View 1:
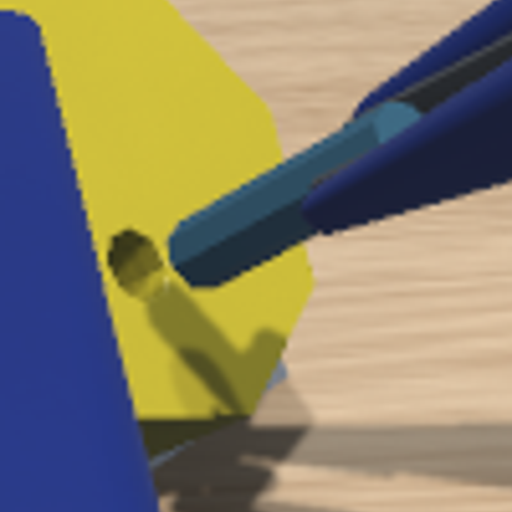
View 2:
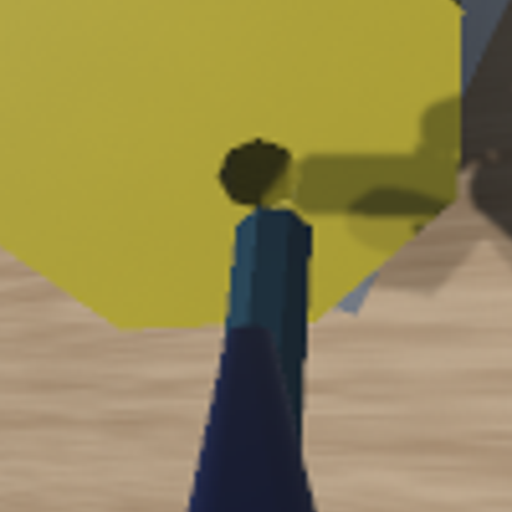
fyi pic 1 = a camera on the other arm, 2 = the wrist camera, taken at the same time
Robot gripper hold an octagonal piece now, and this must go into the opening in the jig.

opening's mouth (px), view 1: [137, 265]
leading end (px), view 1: [196, 255]
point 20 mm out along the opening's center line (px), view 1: [248, 207]
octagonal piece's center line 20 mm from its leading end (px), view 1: [302, 197]
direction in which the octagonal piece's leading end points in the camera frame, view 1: [-0.54, 0.33, 0.78]
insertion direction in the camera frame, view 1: [-0.61, 0.34, 0.71]
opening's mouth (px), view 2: [259, 175]
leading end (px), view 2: [274, 237]
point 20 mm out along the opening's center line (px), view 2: [259, 269]
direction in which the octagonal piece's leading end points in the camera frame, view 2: [0.06, -0.72, 0.70]
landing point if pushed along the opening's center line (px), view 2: [273, 190]
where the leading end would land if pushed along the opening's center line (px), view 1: [139, 284]
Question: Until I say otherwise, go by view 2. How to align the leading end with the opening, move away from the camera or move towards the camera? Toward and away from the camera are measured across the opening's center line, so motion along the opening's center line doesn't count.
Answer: towards
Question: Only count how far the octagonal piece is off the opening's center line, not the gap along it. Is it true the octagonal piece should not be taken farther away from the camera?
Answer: Yes
